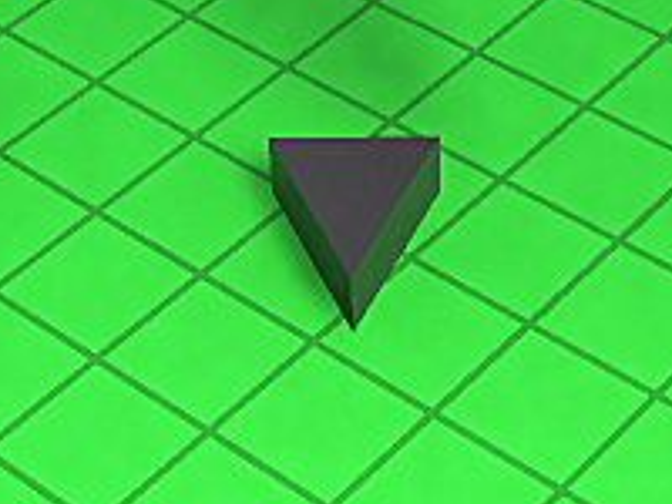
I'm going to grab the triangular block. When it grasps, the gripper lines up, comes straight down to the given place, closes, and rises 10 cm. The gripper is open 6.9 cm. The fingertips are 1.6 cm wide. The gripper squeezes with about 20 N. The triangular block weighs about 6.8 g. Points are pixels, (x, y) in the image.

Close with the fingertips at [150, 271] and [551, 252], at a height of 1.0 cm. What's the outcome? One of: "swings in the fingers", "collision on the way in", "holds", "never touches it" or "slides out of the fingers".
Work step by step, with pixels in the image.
Way in: clear.
The fingers overlap it by 0.3 cm from their tips.
Width at the pads: 1.1 cm
Once gripped, the pads press on it about 25° from head-on.
Weight: about 6.8 g
Center of mass: [354, 209], 1.5 cm horizontally from the middle of where it's gripped
The pads can hold that.
Answer: holds
